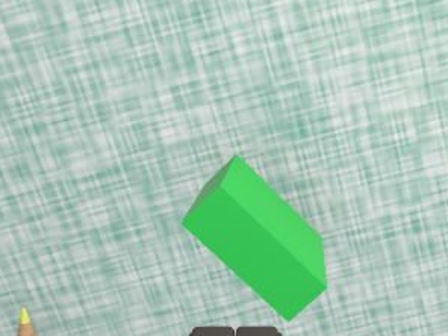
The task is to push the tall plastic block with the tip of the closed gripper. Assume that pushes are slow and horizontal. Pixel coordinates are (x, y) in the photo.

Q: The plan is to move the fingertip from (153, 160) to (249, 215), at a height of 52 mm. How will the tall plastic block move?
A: It slides, and turns clockwise by about 10° (seen from above).
